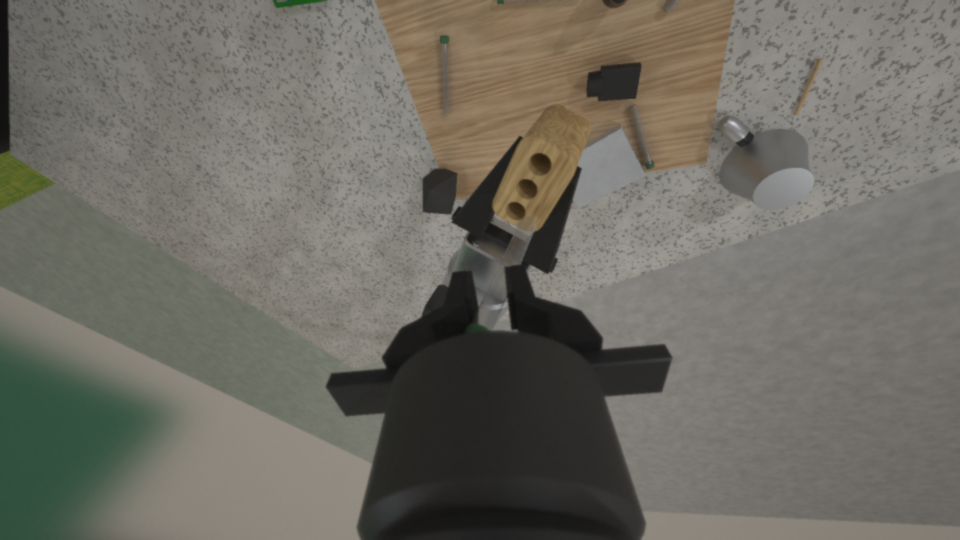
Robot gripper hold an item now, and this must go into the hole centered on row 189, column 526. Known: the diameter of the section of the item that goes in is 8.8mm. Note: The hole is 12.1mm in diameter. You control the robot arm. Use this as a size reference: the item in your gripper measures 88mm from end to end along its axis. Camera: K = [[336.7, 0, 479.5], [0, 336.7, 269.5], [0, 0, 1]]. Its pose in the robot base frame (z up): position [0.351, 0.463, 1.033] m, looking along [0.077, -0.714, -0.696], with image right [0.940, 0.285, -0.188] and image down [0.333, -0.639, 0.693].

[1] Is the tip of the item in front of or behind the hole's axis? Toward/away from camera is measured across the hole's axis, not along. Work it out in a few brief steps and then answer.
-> Leading end at (528, 222), hole at (526, 189)
Gap along the axis ≈ 9.2 mm
Pushed straight in, it lands at (532, 213)
Its miss has a component of 18.9 px away from the viewer
Scale that way ≈ 1.57 px/mm
Offset = 18.9 / 1.57 = 12.0 mm
Final answer: behind
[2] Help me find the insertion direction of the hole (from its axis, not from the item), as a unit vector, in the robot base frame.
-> [0.18, 0.00, -0.98]
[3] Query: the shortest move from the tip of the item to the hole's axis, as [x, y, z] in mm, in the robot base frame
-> [-8.9, 12.2, -1.7]
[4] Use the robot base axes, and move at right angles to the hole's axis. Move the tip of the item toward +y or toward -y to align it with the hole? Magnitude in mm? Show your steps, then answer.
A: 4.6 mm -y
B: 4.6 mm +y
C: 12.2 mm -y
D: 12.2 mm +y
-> Move to the right ≈ -9.4 mm, along [0.98, -0.02, 0.18]
Move away from the viewer ≈ -12.0 mm, along [-0.02, -1.00, 0.00]
y: -9.4 × -0.02 + -12.0 × -1.0 = 12.2 mm
Final answer: D
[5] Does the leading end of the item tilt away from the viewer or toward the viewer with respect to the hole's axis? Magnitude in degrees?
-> away, 1°
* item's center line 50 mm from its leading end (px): (502, 280)
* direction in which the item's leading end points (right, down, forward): [0.33, -0.62, 0.71]
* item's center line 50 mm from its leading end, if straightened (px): (500, 280)
